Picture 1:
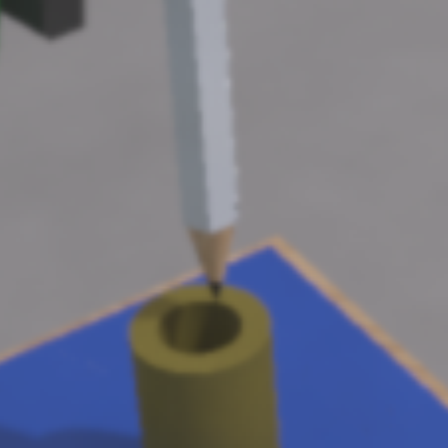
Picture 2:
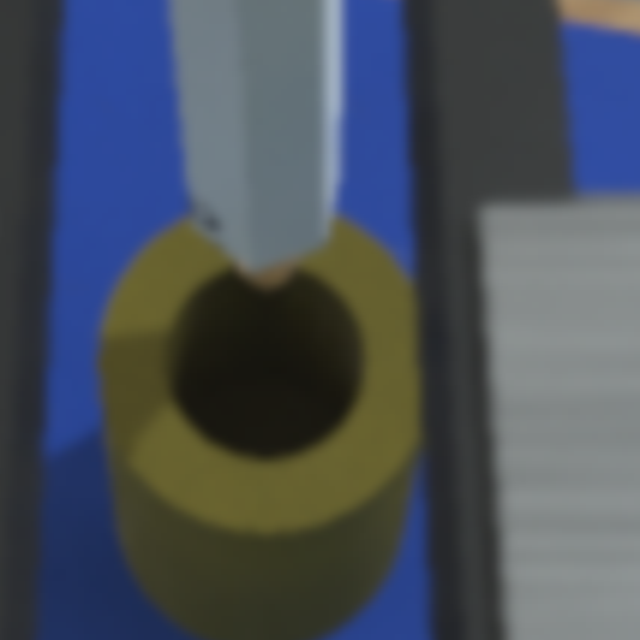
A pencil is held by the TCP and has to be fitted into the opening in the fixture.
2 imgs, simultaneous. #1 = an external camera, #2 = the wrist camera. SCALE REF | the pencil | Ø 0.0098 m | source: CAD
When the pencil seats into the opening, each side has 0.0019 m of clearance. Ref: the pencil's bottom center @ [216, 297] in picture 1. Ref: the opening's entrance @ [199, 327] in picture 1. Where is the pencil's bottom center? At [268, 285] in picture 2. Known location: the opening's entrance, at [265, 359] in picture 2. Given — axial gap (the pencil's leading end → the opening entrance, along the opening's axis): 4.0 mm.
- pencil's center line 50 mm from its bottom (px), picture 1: [195, 17]
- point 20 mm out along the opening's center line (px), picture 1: [190, 225]
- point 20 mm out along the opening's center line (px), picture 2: [268, 260]
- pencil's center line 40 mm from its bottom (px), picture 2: [258, 30]
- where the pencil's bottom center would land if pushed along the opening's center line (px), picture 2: [268, 305]
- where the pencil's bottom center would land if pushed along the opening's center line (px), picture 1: [218, 317]

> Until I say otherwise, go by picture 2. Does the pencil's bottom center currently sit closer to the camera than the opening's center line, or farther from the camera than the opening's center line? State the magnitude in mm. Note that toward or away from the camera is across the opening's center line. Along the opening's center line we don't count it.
farther, 3.7 mm

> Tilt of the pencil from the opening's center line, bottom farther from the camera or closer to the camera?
closer

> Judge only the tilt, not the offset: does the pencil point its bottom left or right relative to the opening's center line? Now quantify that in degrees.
right, 1 degree

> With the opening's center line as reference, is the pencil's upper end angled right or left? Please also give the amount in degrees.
left, 1 degree
